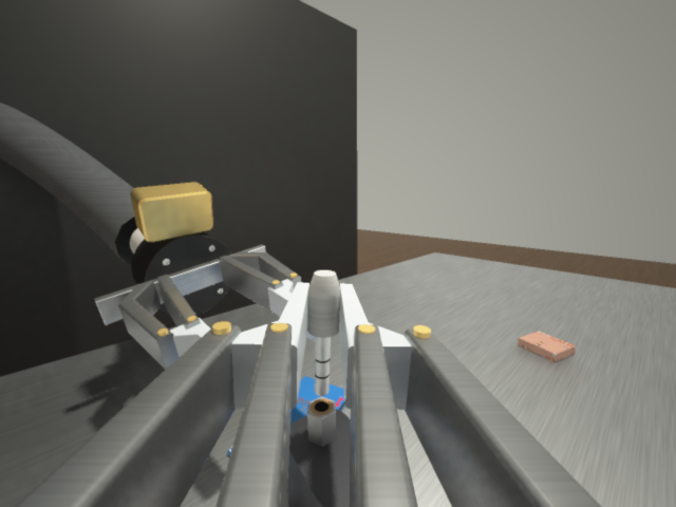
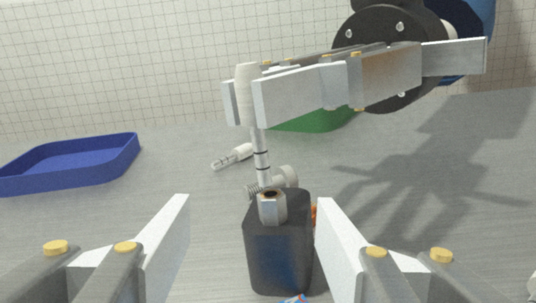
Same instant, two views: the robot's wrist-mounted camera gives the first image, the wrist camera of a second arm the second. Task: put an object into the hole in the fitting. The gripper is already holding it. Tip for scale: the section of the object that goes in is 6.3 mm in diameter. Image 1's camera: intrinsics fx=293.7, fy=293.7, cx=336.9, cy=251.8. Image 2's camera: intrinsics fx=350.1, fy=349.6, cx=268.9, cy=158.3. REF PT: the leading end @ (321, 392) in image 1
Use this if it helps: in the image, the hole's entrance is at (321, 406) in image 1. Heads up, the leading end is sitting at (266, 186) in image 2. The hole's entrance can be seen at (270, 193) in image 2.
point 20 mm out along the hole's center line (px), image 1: (320, 365)
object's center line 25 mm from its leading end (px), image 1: (323, 340)
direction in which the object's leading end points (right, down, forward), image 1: [-0.04, 0.98, 0.21]
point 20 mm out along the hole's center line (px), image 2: (265, 154)
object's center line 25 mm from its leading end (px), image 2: (257, 133)
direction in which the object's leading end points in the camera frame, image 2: [0.14, 0.94, 0.32]
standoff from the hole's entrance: 5.1 mm
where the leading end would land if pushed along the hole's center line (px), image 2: (267, 195)
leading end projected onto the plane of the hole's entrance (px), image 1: (321, 402)
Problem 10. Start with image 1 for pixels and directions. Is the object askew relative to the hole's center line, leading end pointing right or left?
left
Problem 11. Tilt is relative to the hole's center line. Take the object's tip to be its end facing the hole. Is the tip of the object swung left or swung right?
It's swung left.
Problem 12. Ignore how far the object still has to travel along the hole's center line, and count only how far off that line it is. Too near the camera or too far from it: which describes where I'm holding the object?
Too far from it.
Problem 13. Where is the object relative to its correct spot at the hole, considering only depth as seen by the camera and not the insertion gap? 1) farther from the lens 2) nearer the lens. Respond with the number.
1
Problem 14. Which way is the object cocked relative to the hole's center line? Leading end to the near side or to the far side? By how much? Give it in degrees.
1° to the far side
